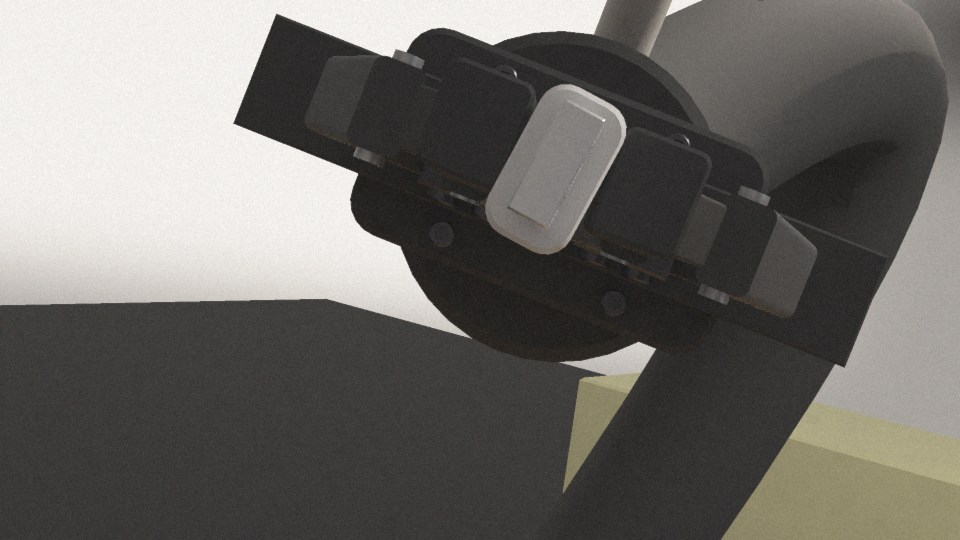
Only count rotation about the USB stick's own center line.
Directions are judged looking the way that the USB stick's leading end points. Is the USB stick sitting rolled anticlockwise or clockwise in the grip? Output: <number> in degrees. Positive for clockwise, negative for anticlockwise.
-7
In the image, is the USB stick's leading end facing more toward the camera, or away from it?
toward
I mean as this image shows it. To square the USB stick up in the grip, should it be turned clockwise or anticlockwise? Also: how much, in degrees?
7° anticlockwise
